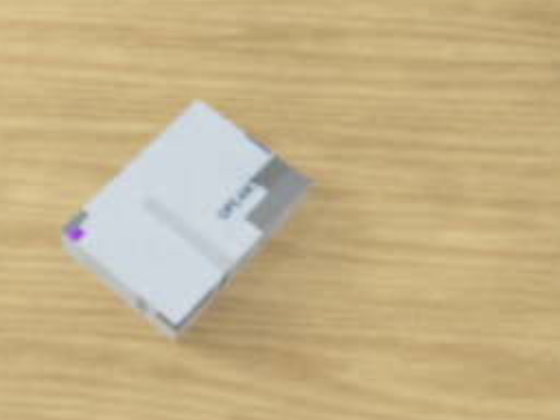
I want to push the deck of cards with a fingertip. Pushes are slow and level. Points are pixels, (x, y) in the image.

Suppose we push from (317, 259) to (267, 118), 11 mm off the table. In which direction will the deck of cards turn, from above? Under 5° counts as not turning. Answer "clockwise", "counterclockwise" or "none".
counterclockwise
